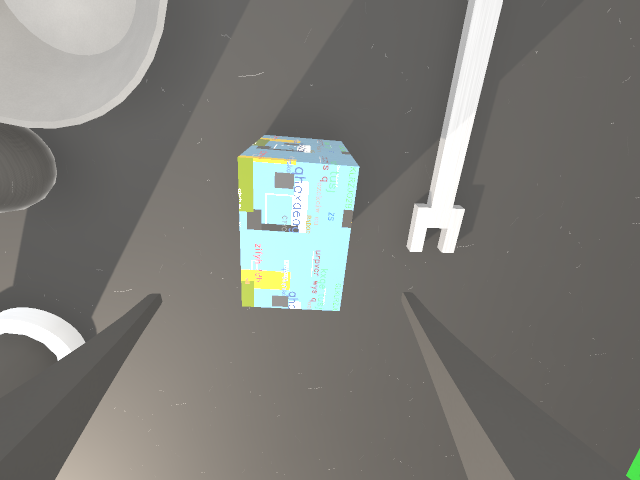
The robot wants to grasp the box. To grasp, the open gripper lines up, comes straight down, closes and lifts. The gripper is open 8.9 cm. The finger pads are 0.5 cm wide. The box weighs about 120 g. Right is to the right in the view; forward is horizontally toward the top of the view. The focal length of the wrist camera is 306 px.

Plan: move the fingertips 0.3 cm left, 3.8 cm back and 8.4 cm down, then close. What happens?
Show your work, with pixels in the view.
Open fingertips: (225, 270) and (357, 270)
Their height above the table: 6.3 cm
Way in: clear.
The fingers overlap it by 3.1 cm from their tips.
Width at the pads: 5.7 cm
Once gripped, the pads press on it about 5° from head-on.
Weight: about 120 g
Center of mass: (297, 213), 3.5 cm horizontally from the middle of where it's gripped
The pads can hold that.
Answer: It's held firmly, and lifts cleanly.
